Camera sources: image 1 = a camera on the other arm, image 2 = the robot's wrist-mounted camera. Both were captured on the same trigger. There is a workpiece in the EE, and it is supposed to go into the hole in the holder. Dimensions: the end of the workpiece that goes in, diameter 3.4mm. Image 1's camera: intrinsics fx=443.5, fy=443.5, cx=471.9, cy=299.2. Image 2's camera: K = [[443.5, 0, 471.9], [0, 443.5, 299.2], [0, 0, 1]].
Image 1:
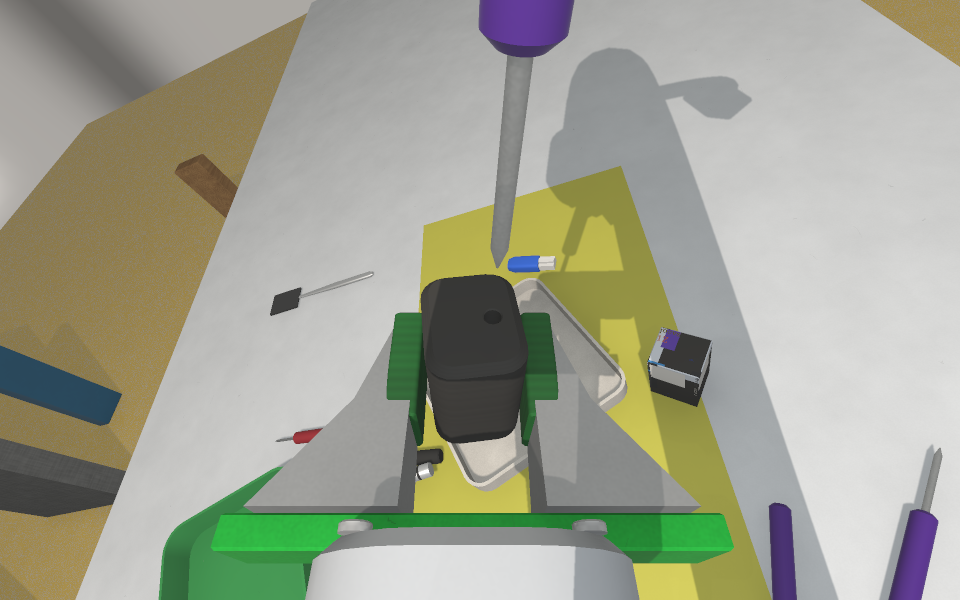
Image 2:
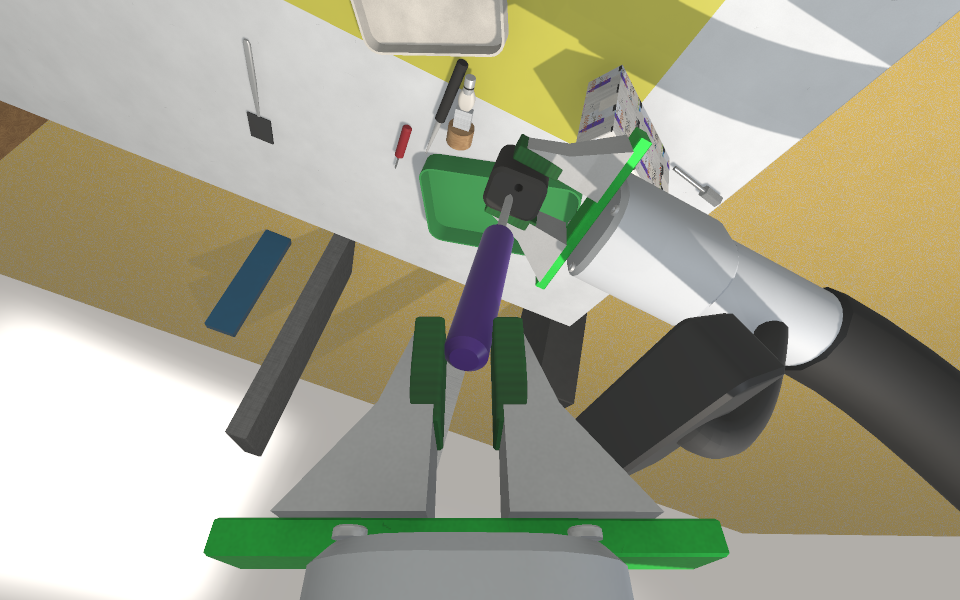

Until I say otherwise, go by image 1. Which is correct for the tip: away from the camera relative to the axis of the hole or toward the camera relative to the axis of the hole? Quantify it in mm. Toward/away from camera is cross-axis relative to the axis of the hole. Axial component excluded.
2.9 mm away
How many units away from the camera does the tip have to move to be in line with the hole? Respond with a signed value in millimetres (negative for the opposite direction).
-2.9
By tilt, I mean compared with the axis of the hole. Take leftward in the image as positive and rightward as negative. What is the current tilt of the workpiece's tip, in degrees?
2.2°
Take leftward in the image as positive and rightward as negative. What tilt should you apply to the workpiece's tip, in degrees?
-2.2°
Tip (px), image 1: (497, 267)
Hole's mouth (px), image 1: (492, 316)
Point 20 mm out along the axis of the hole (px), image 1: (496, 245)
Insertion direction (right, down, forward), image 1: [0.00, 0.65, 0.76]
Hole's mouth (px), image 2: (518, 188)
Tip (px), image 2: (510, 194)
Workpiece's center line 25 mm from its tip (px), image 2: (503, 219)
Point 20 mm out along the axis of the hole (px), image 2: (513, 207)
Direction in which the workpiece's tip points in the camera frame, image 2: [0.17, -0.56, 0.81]
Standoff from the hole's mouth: 11.7 mm
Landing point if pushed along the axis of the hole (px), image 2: (513, 183)
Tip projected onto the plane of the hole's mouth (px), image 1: (495, 305)
